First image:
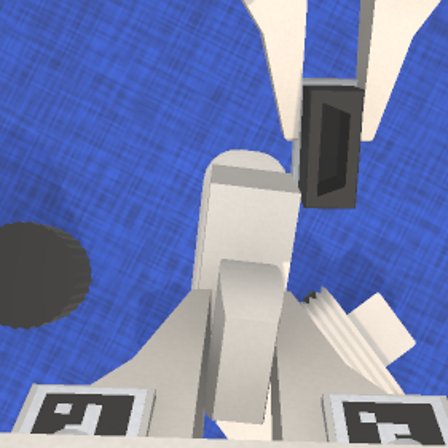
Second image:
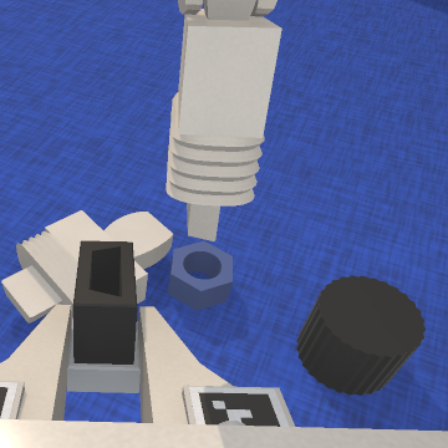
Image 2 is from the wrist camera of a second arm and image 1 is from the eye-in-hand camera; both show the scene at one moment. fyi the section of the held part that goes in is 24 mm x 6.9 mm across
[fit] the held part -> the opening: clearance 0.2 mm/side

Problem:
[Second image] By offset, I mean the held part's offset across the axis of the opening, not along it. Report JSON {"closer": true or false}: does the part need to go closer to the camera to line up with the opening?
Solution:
{"closer": true}

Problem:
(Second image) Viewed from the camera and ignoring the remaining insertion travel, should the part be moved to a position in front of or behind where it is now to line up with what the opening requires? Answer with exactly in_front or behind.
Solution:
in_front

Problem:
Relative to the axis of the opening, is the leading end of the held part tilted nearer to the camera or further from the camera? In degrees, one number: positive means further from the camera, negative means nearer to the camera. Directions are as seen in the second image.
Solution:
0

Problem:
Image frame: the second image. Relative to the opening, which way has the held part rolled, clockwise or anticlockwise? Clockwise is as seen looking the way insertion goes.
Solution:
clockwise
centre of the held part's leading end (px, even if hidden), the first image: (235, 236)
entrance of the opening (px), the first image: (333, 150)
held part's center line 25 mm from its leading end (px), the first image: (237, 266)
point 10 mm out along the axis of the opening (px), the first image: (340, 157)
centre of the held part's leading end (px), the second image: (199, 222)
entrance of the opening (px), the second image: (106, 269)
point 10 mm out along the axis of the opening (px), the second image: (106, 231)
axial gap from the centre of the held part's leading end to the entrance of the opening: 2 mm
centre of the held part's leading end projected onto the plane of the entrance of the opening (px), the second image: (198, 230)
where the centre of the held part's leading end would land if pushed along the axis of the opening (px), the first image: (235, 233)

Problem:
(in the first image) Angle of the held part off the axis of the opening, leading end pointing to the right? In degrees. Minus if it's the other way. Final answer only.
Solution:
0

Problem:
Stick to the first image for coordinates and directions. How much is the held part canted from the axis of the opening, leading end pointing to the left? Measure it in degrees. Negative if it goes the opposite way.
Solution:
0
